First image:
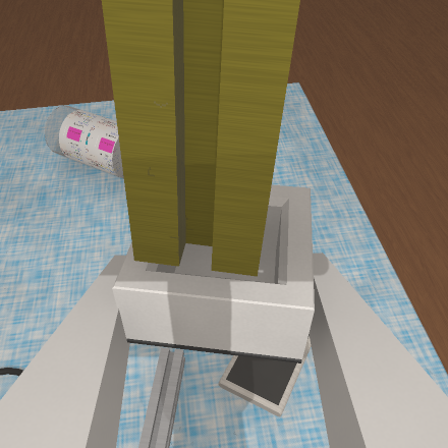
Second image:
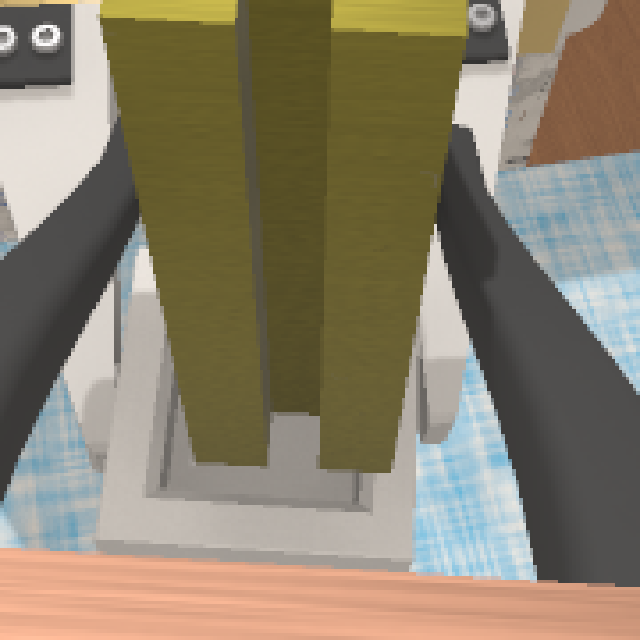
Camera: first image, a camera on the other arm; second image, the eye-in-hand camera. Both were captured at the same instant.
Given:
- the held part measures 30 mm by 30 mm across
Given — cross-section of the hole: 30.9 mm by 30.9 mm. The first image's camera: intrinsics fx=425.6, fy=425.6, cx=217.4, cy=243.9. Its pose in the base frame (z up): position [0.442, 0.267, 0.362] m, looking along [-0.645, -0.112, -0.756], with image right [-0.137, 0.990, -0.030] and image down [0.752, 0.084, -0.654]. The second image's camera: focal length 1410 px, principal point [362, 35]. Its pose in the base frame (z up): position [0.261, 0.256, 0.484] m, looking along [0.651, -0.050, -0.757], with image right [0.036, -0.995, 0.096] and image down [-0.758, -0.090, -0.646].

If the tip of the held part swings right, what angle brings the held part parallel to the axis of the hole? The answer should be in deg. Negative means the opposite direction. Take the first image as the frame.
3
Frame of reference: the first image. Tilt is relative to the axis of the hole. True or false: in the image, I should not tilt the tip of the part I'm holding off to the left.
True
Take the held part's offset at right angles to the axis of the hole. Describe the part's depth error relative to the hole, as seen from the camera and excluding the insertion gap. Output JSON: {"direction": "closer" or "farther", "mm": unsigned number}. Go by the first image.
{"direction": "closer", "mm": 2.0}
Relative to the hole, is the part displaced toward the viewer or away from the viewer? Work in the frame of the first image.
Toward the viewer
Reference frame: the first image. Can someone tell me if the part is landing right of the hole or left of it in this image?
It's landing left of it.
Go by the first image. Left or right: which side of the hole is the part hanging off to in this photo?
left
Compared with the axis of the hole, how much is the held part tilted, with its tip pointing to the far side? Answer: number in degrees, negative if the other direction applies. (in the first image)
0
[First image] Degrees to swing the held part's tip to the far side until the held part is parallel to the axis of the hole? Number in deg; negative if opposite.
0
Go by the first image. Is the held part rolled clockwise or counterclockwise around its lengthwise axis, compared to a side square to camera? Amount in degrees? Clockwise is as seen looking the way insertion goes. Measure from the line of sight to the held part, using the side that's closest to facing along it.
clockwise, 8 degrees
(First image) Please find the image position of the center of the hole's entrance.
[223, 230]
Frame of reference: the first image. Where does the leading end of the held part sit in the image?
[204, 228]
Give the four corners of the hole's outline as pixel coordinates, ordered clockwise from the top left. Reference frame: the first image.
[179, 193], [282, 201], [278, 278], [155, 265]
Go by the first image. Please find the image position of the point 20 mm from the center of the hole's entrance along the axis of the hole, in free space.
[224, 168]
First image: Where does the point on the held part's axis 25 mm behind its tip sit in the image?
[207, 144]
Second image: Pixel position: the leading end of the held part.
[299, 373]
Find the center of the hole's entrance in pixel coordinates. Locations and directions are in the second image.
[267, 394]
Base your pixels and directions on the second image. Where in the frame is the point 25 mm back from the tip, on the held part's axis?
[299, 312]
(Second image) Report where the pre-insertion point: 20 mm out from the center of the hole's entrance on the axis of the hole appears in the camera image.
[270, 346]
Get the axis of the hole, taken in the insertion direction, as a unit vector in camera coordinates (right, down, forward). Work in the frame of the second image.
[-0.08, 0.56, 0.82]
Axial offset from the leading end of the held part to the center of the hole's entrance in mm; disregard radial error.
2.6 mm
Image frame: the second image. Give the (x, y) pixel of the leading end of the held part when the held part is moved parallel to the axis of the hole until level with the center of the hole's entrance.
[299, 379]
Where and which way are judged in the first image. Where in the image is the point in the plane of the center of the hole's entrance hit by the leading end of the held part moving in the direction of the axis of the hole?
[205, 235]
